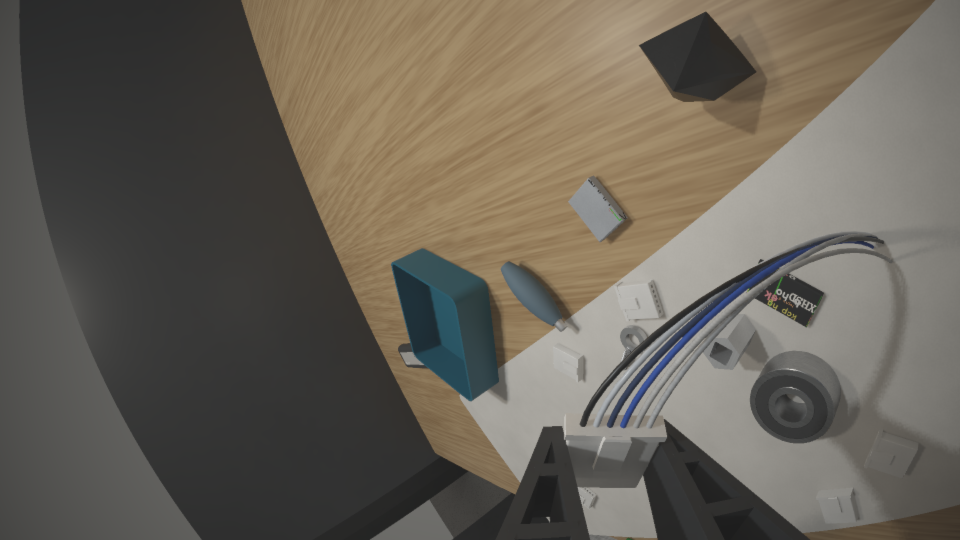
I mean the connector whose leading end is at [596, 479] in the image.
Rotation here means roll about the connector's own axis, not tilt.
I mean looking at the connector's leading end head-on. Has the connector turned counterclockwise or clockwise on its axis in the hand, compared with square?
counterclockwise
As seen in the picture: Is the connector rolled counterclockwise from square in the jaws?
no
